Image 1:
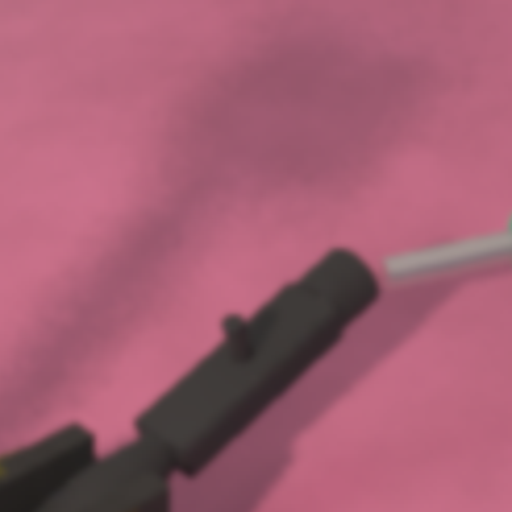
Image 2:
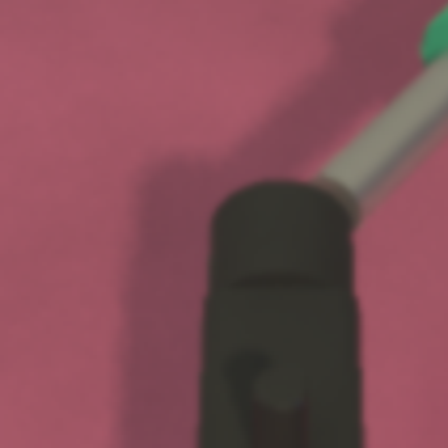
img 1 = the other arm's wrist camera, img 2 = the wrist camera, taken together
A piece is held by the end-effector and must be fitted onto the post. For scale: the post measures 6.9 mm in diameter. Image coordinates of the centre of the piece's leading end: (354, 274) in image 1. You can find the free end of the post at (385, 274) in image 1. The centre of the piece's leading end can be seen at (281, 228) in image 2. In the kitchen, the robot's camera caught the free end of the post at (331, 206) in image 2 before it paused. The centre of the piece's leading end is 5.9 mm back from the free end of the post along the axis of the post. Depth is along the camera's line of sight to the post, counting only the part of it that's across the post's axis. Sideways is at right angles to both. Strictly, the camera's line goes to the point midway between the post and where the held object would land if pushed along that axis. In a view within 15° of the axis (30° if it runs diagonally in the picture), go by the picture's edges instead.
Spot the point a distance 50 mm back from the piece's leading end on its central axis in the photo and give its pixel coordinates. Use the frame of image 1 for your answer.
(183, 430)
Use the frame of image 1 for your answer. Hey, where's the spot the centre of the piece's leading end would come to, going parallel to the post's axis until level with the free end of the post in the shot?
(381, 268)
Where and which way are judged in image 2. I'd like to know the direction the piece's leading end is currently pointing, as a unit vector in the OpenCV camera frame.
[0.04, -0.67, 0.74]
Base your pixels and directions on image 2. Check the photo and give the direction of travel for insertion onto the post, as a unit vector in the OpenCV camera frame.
[0.58, -0.48, 0.66]
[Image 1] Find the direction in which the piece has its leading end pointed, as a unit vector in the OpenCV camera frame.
[0.66, -0.65, 0.38]
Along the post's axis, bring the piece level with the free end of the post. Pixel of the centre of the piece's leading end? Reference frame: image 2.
(313, 197)
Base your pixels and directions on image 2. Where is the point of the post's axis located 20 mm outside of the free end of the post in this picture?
(217, 317)
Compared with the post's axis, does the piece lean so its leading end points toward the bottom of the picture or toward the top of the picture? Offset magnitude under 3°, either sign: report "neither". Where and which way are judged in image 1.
up
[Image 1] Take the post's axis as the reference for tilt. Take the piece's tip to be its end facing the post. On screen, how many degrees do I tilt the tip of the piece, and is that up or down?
26°, down
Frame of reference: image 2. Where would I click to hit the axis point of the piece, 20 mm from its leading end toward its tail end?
(280, 386)
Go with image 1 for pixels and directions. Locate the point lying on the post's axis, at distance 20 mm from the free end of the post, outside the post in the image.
(290, 296)
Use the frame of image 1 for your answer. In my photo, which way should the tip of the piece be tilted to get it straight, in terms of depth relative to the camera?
Toward the camera
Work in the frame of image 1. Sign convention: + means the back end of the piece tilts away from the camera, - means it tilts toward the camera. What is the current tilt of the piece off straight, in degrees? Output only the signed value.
-22
